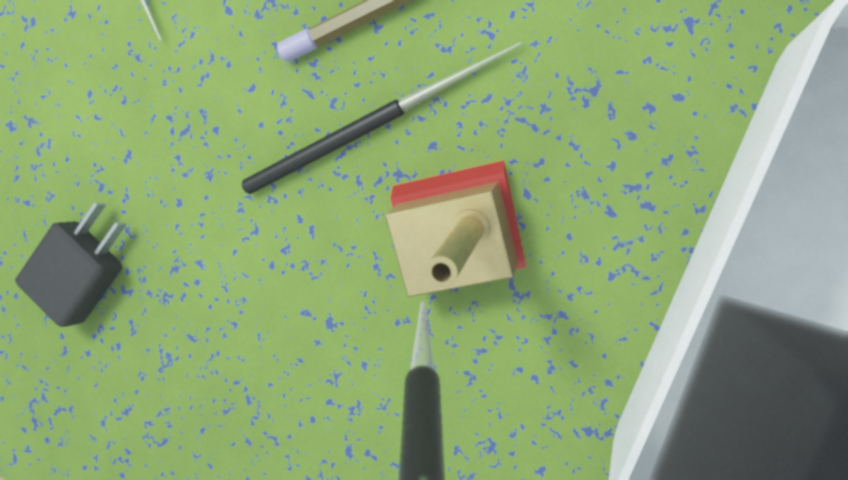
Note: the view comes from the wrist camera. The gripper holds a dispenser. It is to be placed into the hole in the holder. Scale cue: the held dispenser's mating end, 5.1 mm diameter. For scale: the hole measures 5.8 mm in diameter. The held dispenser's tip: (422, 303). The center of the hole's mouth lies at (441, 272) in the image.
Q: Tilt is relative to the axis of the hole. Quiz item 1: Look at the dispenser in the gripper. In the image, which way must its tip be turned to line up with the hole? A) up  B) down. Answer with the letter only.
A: A
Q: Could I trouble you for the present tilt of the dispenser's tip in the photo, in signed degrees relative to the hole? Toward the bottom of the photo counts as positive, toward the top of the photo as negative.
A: +3°
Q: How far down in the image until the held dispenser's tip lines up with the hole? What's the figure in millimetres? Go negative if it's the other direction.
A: +2
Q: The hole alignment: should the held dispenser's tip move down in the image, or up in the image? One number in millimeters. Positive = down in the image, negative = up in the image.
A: +2
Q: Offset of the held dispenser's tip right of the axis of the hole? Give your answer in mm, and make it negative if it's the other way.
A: +2
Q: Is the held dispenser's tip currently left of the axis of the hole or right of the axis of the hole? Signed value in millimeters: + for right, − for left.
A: +2
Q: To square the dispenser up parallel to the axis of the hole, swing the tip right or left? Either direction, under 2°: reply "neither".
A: right
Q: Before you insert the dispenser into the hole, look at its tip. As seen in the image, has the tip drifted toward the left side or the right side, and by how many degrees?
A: The left side, 12 degrees
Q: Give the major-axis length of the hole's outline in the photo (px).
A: 20 px
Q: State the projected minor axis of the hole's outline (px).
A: 19 px
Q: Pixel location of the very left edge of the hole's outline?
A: (431, 271)
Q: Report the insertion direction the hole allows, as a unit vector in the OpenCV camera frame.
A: [0.22, -0.26, 0.94]
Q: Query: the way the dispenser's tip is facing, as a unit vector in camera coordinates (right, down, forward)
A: [0.00, -0.21, 0.98]
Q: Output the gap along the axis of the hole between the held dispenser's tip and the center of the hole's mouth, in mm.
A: 32 mm
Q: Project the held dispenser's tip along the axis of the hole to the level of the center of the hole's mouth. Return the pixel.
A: (447, 266)
